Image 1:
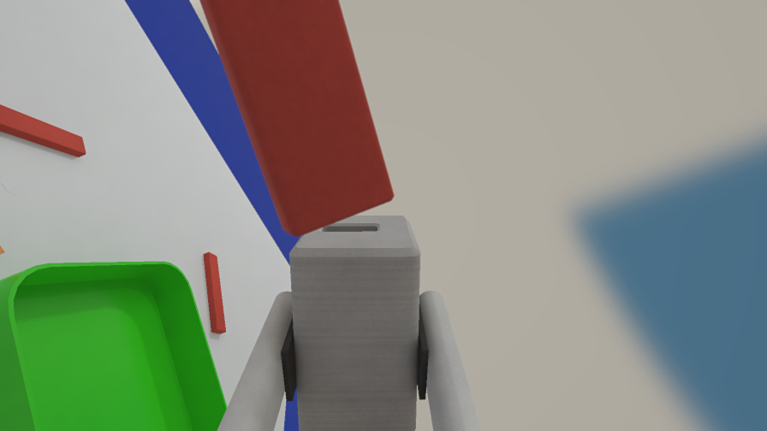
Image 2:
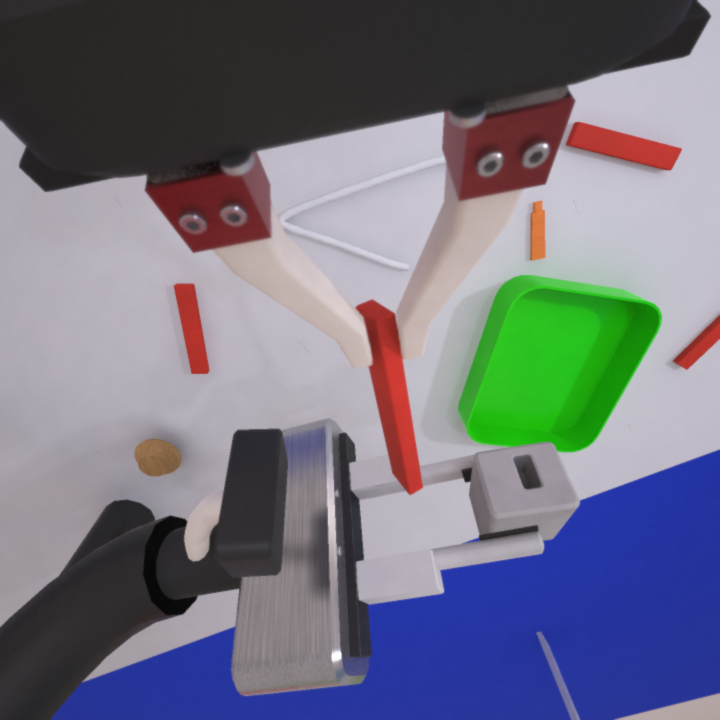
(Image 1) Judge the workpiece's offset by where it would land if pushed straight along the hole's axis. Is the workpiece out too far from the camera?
No
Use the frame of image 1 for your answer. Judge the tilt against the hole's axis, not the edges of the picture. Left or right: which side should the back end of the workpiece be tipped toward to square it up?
Right
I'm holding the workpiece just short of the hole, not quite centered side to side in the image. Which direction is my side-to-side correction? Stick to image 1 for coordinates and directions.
Rightward.
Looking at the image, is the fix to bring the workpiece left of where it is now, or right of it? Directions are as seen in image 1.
The fix is to bring it right.
